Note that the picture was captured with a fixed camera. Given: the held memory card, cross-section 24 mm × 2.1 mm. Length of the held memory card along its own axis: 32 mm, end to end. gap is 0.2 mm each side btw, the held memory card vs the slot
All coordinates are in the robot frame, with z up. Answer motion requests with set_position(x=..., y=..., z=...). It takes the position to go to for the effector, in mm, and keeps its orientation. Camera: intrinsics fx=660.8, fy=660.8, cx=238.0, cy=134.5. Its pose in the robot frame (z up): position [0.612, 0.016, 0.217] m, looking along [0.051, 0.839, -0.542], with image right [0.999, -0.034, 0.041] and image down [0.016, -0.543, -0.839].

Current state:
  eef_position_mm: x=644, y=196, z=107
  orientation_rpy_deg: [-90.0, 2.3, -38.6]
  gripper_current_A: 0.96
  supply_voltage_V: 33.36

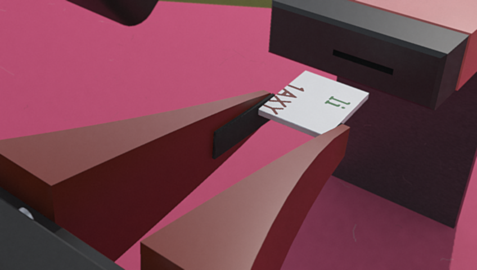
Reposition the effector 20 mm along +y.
set_position(x=644, y=216, z=107)
